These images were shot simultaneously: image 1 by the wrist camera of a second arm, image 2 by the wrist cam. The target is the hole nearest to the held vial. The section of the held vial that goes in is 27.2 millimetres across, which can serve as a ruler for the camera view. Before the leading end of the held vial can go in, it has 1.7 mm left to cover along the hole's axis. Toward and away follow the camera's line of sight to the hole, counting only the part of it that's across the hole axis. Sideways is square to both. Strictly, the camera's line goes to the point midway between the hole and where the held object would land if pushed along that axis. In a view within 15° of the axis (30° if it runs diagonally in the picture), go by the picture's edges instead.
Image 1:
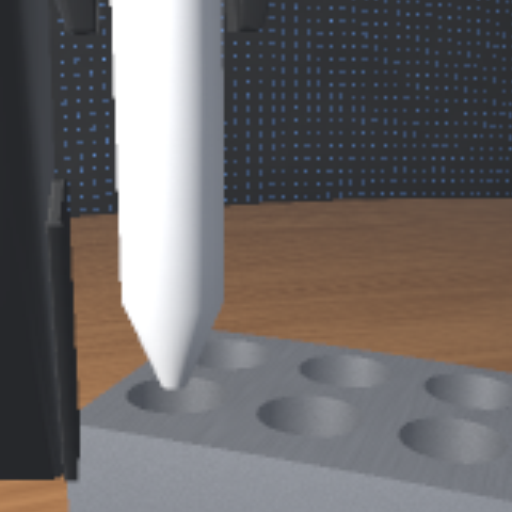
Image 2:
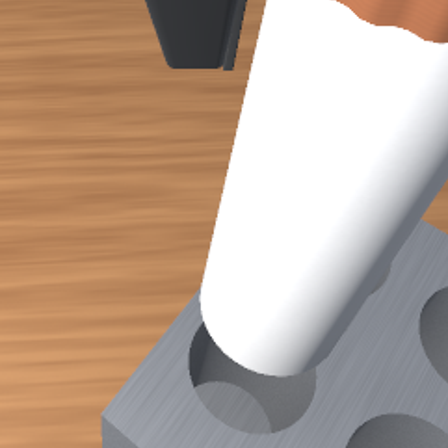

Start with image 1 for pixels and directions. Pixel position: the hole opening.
(177, 394)
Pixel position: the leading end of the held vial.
(174, 385)
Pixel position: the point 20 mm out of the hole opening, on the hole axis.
(176, 323)
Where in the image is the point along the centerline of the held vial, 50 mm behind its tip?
(171, 203)
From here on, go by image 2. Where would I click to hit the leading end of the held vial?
(250, 349)
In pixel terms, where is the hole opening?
(252, 365)
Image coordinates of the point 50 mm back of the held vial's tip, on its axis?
(296, 241)
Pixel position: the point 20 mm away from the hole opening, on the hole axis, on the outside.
(267, 331)
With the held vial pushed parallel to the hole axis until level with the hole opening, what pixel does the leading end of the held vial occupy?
(249, 352)
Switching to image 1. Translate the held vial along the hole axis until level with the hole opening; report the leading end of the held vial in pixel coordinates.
(174, 390)
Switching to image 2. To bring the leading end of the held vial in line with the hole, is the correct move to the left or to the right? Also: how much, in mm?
Right, 1.6 mm
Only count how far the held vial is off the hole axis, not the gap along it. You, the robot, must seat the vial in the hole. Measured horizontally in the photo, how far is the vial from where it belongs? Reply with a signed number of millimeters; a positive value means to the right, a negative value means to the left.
-1.6 mm
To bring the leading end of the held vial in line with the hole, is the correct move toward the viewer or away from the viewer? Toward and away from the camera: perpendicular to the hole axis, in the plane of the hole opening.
Toward
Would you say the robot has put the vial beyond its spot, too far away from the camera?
Yes
